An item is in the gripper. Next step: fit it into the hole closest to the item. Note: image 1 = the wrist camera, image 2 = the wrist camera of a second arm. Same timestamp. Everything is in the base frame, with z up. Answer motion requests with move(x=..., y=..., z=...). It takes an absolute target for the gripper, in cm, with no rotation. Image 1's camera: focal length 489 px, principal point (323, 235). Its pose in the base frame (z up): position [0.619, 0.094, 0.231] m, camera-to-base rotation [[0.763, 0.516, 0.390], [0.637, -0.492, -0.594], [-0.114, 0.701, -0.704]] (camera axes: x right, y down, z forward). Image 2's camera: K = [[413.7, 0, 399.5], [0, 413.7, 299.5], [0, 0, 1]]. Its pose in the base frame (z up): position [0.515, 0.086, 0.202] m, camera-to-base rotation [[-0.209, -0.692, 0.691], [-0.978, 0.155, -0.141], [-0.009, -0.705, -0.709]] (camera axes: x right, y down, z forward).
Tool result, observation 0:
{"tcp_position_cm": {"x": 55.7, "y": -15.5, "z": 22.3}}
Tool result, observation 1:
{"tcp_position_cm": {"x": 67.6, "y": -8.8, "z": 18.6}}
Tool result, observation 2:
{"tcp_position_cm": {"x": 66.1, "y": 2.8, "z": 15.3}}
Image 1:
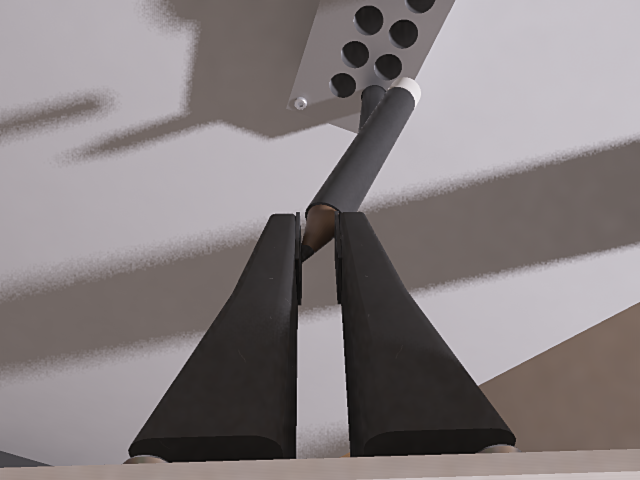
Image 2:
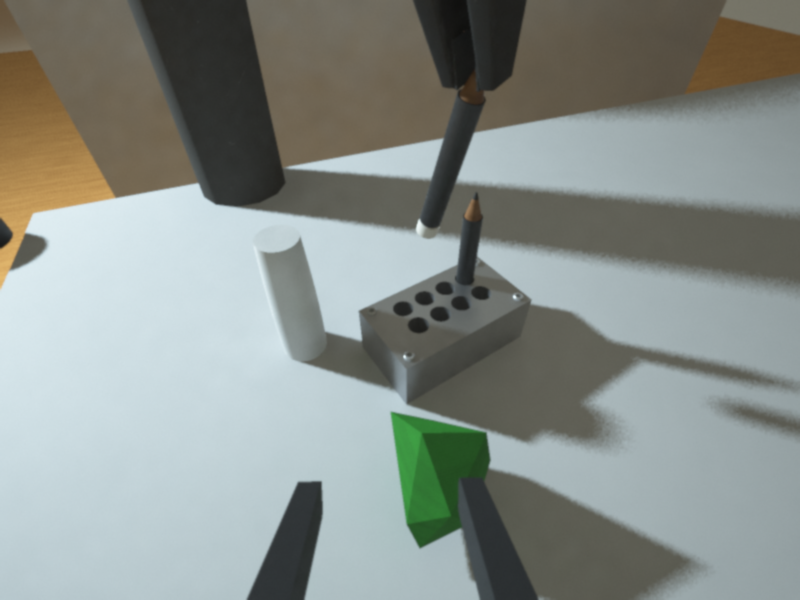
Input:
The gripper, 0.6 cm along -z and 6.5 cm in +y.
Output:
move(x=66.1, y=9.3, z=14.7)
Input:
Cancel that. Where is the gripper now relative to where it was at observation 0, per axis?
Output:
{"x": 10.4, "y": 18.3, "z": -7.0}
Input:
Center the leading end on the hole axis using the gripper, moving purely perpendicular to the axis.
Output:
move(x=66.0, y=2.7, z=15.3)
